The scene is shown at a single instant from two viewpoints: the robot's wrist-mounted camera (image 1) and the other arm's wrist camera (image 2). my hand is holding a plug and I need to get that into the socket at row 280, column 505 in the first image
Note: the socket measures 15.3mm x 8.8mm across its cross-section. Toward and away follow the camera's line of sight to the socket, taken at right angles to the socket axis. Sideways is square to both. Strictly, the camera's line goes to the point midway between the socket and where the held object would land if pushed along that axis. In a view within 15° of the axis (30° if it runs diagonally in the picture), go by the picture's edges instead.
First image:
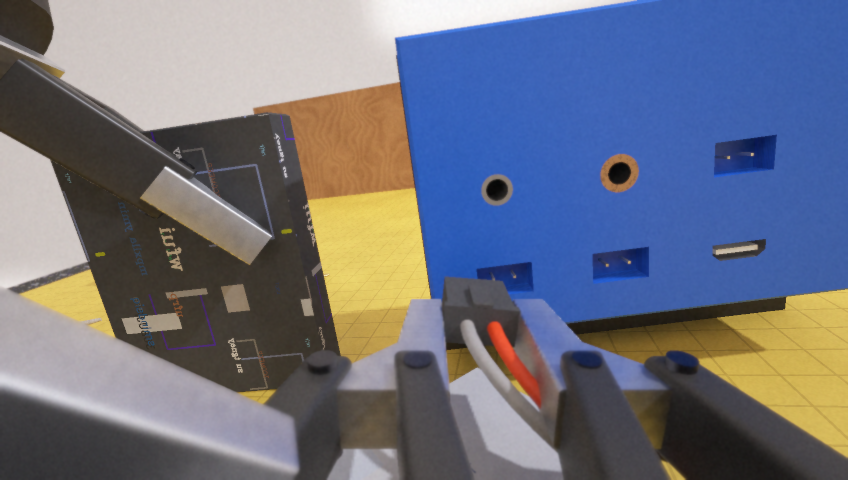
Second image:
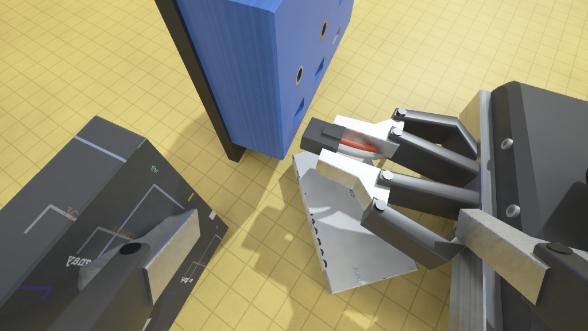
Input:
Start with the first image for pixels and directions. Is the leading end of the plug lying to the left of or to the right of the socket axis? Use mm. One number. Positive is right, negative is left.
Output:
-9.7
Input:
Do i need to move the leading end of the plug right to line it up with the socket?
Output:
yes
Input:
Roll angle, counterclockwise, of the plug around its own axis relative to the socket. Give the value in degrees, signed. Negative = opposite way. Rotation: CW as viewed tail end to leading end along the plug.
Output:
-12.7
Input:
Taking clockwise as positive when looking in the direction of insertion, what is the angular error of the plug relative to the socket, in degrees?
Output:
12.7°
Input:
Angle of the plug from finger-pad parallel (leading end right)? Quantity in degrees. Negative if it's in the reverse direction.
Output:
0.0
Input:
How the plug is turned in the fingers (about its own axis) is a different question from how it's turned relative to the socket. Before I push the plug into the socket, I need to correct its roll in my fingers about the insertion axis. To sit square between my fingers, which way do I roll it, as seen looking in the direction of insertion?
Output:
Counterclockwise
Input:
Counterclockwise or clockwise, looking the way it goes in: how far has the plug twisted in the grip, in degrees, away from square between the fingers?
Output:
clockwise, 4.8 degrees
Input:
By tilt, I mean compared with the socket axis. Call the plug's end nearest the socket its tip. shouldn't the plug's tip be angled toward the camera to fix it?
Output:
no
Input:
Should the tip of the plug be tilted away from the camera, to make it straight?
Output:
Yes
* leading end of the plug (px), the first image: (471, 293)
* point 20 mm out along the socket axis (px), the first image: (521, 310)
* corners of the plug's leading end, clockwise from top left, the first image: (444, 275), (502, 280), (497, 310), (441, 305)
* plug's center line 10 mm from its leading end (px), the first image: (476, 311)
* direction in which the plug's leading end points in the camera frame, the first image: [0.00, -0.29, 0.96]
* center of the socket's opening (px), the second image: (298, 112)
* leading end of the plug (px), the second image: (305, 132)
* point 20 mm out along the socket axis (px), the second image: (335, 124)
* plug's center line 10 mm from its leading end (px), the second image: (324, 139)
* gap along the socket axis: 8.0 mm
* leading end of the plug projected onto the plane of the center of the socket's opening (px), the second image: (290, 127)
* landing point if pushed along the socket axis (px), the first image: (468, 282)
